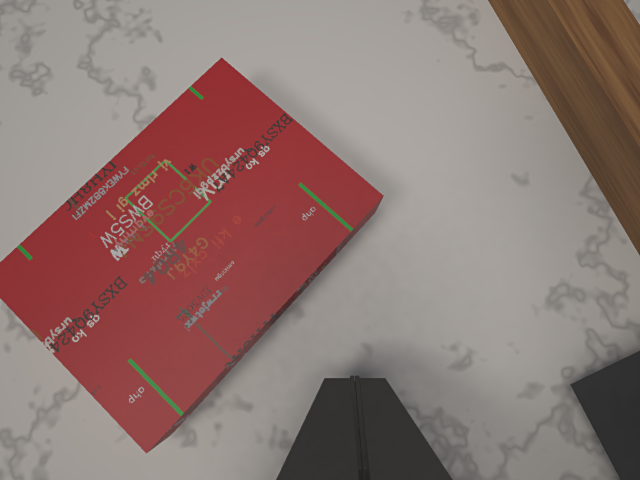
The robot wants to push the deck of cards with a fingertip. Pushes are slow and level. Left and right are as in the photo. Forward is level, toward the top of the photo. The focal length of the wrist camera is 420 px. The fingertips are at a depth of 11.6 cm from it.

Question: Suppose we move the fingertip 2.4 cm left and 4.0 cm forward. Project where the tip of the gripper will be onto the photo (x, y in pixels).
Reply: [270, 248]

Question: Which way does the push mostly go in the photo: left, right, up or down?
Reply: up

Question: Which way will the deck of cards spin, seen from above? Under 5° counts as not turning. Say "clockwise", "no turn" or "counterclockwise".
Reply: counterclockwise
